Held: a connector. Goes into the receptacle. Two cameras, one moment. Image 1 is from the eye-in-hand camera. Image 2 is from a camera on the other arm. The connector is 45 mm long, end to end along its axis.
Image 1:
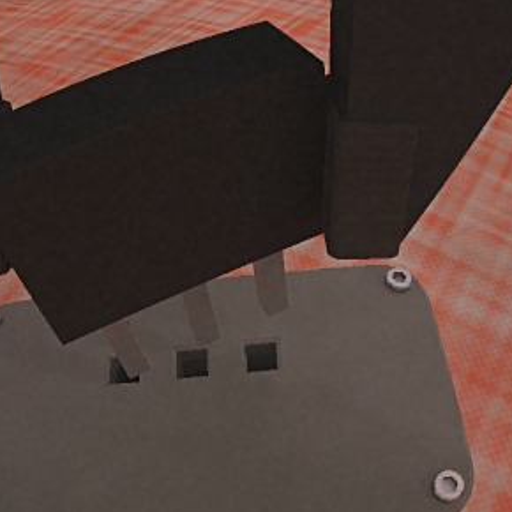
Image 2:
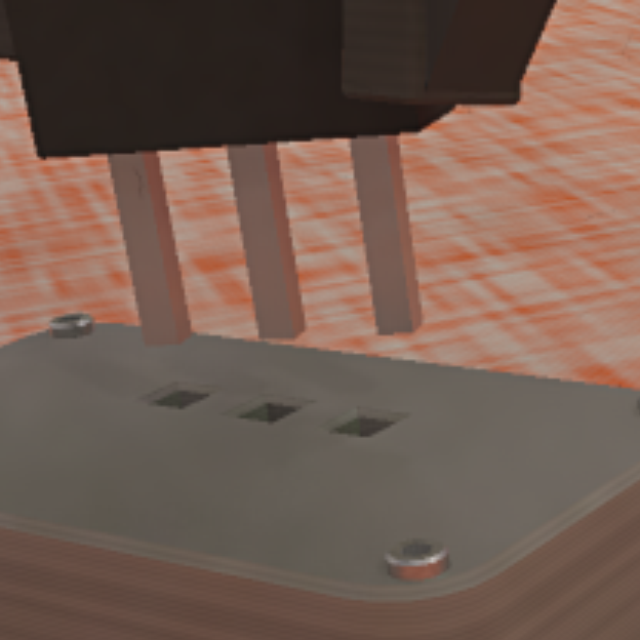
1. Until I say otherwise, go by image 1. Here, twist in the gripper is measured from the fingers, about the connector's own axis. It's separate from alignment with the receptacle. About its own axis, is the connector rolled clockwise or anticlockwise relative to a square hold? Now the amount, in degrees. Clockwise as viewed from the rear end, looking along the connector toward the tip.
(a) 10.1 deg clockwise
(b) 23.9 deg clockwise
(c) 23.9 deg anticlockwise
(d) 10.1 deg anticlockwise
c
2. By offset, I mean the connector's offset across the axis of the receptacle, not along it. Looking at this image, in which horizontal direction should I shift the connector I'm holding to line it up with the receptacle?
To the left.
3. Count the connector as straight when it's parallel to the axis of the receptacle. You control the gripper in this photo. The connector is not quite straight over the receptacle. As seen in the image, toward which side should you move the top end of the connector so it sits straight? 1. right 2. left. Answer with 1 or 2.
1
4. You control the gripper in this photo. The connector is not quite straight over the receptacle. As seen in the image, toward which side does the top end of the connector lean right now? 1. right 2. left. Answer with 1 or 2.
2
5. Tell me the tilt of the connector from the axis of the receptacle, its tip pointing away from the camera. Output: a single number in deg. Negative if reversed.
-2.2
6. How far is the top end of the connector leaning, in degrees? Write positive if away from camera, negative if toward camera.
+2.2°
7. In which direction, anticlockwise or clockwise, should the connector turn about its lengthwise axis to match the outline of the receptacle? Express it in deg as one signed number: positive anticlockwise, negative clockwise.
-21.0
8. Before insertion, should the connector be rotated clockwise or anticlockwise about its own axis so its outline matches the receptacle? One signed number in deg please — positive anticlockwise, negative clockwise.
-21.0
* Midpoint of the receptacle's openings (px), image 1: (191, 361)
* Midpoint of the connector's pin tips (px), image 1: (205, 334)
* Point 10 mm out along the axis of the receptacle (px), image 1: (181, 329)
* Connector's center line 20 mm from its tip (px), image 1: (179, 249)
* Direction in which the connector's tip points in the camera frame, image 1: [0.10, 0.54, 0.84]
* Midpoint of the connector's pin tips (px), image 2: (283, 335)
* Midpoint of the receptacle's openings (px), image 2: (268, 407)
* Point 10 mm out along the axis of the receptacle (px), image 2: (252, 310)
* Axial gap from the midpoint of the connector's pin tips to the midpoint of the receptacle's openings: 8 mm
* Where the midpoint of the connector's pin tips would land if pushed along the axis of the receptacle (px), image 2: (295, 411)
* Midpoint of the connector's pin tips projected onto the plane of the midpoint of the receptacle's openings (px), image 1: (211, 359)
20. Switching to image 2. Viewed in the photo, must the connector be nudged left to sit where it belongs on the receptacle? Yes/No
Yes
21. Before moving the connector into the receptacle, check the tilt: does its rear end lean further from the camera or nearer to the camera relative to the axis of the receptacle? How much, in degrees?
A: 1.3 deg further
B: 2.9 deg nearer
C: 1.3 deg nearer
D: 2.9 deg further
D
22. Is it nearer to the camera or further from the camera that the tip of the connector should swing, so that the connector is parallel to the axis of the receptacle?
Further
